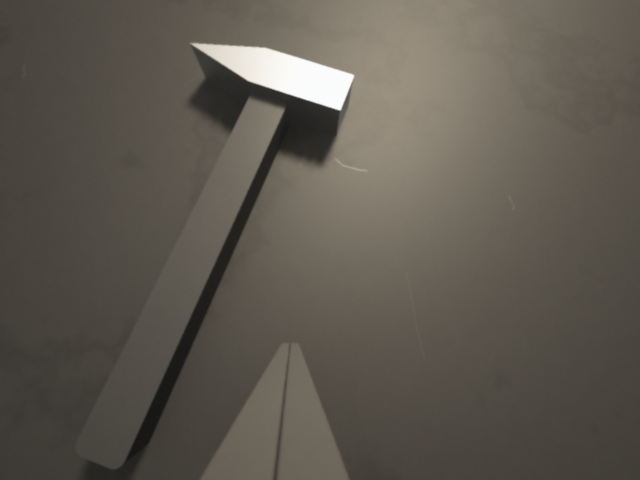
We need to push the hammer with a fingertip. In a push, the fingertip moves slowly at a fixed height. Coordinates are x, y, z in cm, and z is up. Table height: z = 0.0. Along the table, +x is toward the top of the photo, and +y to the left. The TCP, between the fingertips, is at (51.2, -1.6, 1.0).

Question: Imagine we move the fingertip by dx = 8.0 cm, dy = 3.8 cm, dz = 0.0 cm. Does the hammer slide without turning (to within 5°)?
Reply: No

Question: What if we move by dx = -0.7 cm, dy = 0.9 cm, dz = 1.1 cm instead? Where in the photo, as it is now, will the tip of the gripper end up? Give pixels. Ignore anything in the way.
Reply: (266, 369)

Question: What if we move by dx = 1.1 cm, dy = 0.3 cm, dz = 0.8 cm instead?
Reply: (283, 323)
